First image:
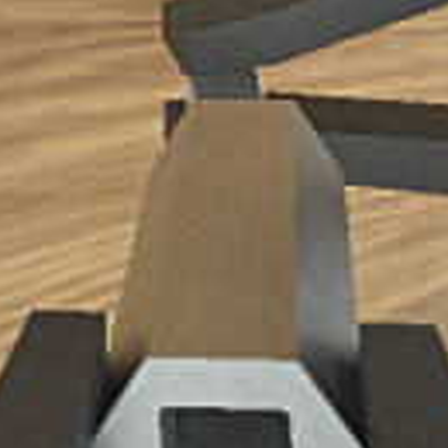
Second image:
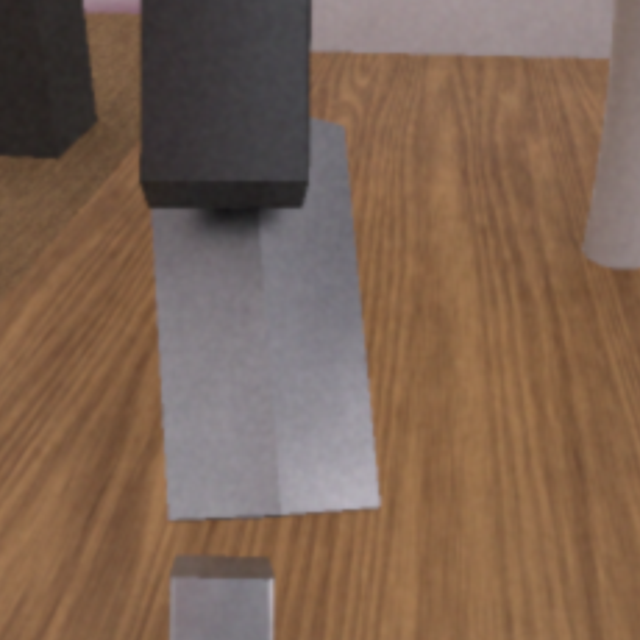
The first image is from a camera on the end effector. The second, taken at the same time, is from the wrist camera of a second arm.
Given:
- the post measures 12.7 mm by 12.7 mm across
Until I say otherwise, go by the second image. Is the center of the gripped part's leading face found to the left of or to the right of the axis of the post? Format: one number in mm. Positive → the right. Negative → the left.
5.8
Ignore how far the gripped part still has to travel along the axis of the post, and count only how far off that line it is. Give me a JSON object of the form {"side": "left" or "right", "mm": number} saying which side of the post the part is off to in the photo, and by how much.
{"side": "right", "mm": 5.8}
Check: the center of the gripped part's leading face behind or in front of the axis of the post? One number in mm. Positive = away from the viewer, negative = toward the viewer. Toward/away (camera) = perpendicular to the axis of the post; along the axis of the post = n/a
-0.5
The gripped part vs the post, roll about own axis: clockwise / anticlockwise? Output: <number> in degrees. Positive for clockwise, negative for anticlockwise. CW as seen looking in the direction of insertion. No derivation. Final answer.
-2
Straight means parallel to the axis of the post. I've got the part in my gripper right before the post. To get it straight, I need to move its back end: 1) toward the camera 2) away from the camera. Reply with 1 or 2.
1
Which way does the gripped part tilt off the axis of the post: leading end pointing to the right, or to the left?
right
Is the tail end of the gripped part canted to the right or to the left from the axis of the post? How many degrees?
5 degrees left
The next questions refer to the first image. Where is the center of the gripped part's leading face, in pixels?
(245, 172)
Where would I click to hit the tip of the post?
(237, 182)
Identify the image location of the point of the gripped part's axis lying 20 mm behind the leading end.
(239, 265)
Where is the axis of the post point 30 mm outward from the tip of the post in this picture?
(258, 311)
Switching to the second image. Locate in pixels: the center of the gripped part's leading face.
(268, 514)
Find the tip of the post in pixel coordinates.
(222, 566)
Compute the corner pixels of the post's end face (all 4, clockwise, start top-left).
(175, 554), (269, 556), (275, 579), (168, 577)
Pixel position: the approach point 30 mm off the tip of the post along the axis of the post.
(225, 331)
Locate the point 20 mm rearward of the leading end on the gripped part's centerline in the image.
(257, 359)
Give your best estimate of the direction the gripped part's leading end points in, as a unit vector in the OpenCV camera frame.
[0.06, 0.99, -0.14]
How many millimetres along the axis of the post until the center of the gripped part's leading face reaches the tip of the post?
6.8 mm
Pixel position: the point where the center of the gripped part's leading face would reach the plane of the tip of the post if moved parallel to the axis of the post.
(268, 568)
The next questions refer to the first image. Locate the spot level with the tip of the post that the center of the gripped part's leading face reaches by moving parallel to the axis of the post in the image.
(241, 149)
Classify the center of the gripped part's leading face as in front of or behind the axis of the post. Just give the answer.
in front
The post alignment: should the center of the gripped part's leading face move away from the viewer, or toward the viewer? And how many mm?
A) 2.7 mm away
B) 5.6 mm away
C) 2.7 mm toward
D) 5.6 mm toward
B
